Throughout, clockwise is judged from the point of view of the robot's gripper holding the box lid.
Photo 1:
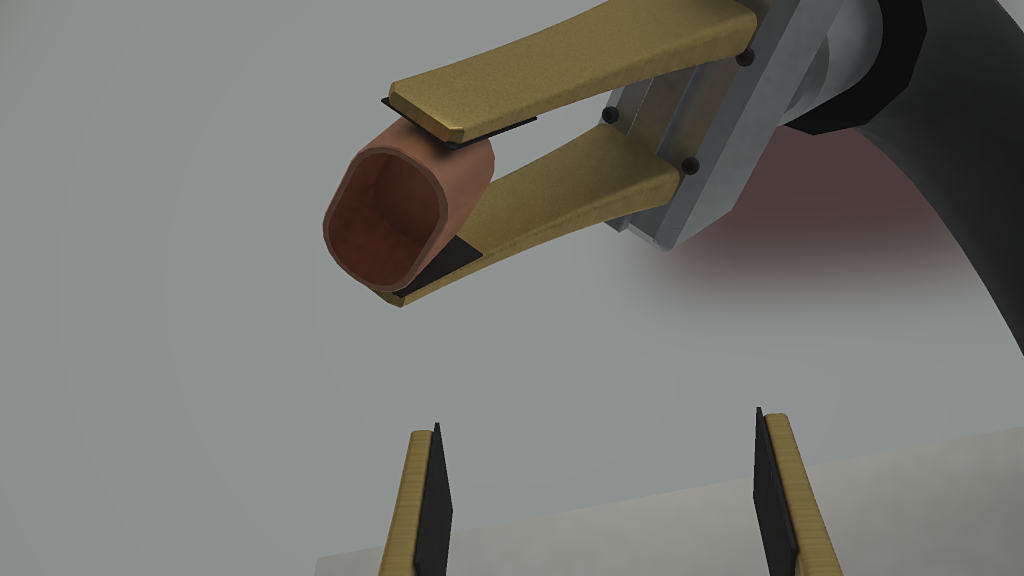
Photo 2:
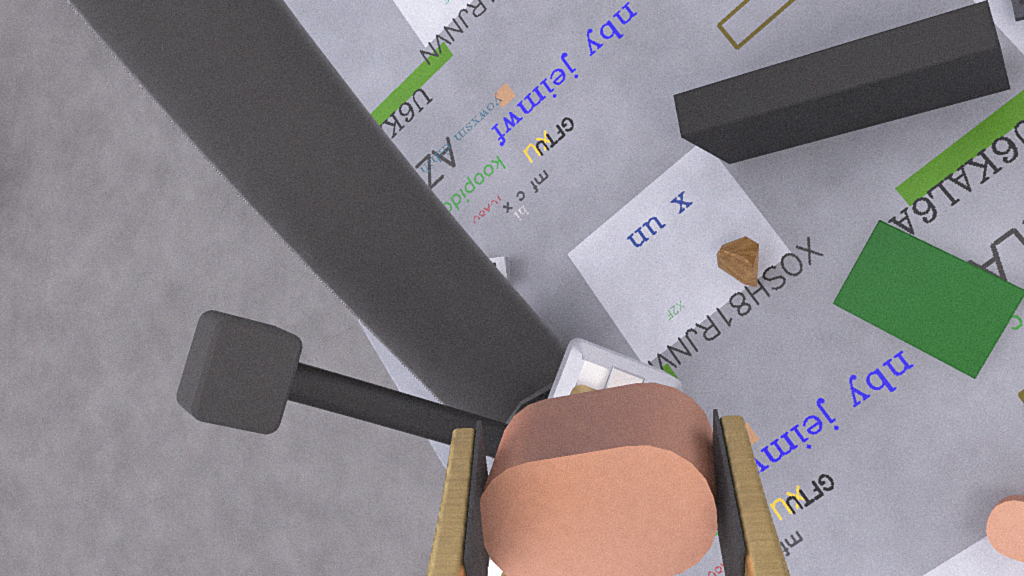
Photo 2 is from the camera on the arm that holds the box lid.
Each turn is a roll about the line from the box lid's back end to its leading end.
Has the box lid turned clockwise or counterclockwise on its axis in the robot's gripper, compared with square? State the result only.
Counterclockwise
